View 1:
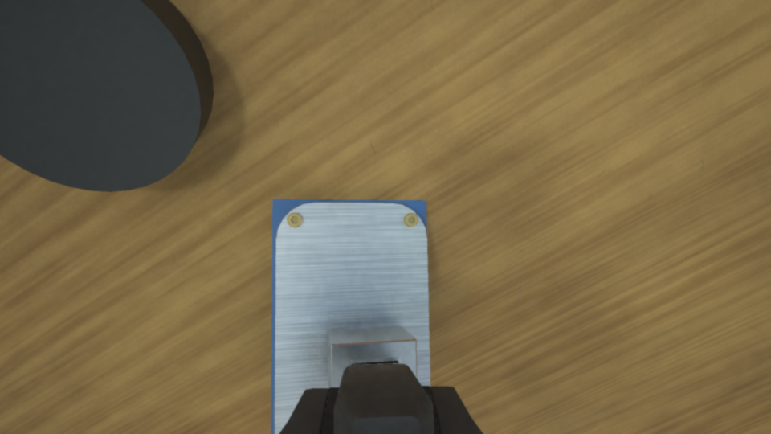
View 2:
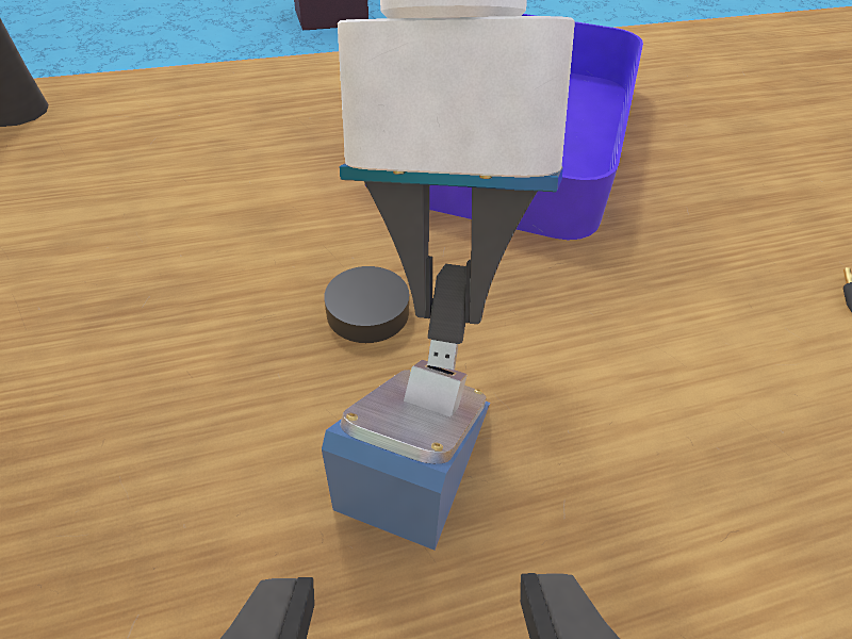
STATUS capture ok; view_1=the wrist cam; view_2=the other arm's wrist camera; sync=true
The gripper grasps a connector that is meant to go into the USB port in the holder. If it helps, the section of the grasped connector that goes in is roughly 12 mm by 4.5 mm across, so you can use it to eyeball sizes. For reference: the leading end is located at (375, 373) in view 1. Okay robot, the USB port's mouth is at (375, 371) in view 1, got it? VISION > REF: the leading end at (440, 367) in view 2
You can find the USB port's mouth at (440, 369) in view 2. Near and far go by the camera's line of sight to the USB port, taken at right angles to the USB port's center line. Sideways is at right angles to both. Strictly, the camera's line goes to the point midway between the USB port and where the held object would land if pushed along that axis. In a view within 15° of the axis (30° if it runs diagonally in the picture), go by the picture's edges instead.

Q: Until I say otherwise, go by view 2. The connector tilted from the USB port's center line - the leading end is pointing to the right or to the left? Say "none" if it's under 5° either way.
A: right
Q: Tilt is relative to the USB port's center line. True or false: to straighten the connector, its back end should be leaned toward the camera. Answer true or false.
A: true
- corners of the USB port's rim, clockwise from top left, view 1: (351, 363), (398, 360), (398, 379), (351, 383)
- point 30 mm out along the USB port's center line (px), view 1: (402, 423)
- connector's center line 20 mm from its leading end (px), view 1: (378, 391)
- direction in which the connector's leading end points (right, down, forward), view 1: [-0.06, 0.20, 0.98]
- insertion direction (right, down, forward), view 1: [-0.19, 0.07, 0.98]
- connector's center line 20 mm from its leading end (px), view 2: (447, 323)
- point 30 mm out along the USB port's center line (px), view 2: (457, 306)
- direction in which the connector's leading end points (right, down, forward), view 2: [-0.15, 0.99, 0.04]
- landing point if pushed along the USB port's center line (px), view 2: (440, 369)
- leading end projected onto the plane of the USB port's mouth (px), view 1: (374, 371)
